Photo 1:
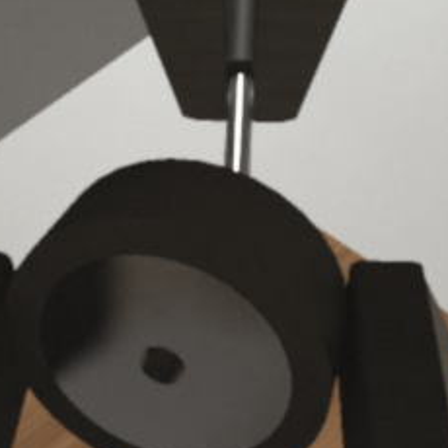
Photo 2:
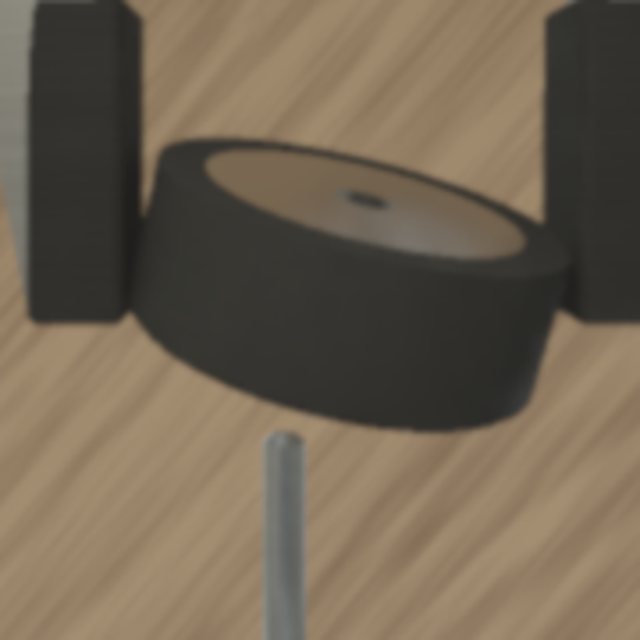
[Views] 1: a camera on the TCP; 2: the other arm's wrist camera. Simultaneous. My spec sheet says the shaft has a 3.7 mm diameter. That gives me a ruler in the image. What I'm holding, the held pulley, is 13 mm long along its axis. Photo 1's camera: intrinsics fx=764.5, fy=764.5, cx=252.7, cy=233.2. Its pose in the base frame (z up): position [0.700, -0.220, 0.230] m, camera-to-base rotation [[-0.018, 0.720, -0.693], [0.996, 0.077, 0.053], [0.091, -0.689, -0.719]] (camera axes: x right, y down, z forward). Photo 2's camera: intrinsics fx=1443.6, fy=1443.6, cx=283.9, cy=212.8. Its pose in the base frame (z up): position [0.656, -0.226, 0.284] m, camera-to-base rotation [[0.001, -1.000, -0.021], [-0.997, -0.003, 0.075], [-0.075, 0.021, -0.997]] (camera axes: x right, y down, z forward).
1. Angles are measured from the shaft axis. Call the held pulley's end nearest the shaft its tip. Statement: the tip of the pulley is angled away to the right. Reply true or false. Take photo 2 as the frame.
false
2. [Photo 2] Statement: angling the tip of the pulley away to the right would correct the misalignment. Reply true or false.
true
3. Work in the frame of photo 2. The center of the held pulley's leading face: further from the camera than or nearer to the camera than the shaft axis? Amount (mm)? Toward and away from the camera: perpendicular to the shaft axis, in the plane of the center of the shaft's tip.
2.9 mm further
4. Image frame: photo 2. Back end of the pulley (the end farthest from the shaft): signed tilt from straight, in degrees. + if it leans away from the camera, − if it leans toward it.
-11.9°
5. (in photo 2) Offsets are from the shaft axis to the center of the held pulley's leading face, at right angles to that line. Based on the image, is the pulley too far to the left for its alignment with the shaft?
No
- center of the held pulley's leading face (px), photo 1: [199, 291]
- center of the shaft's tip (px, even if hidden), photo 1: [233, 233]
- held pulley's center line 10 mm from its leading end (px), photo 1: [172, 345]
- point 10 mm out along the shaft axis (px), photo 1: [230, 295]
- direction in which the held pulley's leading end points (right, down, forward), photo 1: [0.24, -0.52, 0.82]
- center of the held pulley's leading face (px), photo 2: [328, 345]
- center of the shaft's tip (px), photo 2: [284, 432]
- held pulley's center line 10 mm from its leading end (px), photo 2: [356, 237]
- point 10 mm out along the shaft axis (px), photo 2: [284, 315]
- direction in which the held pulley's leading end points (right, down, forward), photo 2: [-0.23, 0.94, 0.24]
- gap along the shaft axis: 7.1 mm
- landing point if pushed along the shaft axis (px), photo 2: [328, 425]
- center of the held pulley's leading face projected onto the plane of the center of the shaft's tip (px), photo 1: [203, 248]
